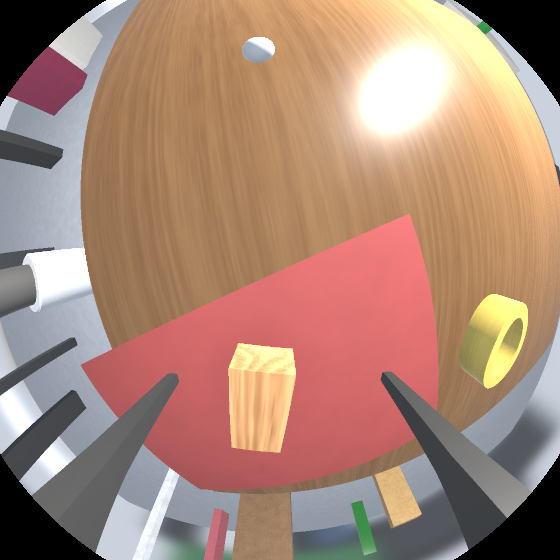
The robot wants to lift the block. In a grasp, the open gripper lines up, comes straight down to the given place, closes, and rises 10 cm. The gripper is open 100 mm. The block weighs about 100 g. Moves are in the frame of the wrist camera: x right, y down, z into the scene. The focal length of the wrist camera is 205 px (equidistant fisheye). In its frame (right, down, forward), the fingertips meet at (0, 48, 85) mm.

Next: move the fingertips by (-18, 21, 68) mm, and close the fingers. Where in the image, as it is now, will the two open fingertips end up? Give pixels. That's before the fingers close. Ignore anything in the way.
(197, 362) and (319, 365)

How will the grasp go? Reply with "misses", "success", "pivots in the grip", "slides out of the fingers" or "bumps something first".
success
